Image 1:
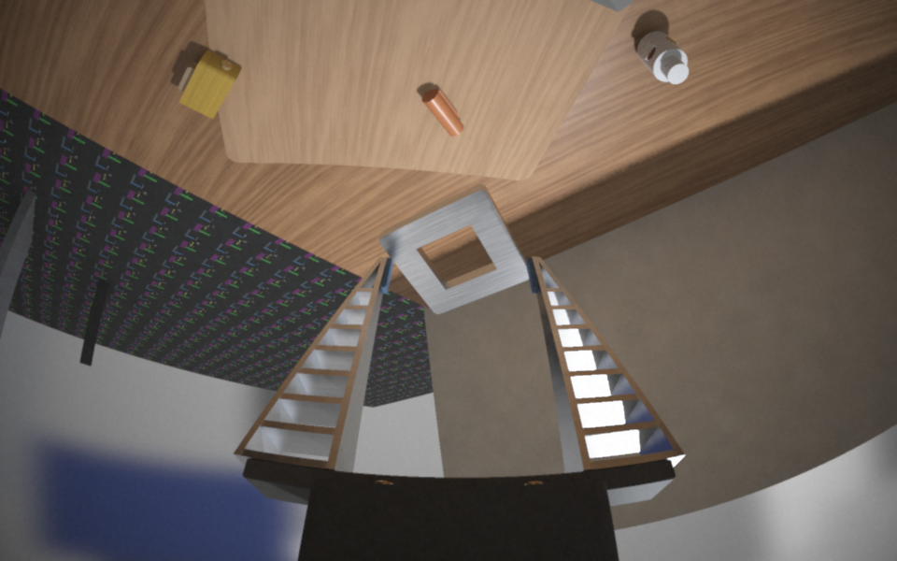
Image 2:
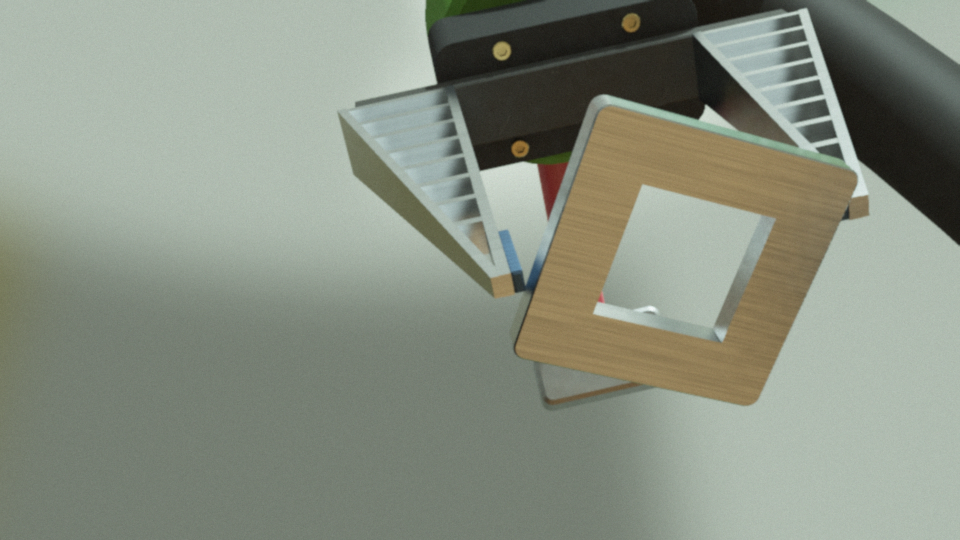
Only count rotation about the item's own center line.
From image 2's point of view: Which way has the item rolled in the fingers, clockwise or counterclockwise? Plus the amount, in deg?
clockwise, 28 deg

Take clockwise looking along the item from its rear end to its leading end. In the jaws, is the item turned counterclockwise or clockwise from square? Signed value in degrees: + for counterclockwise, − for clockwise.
28
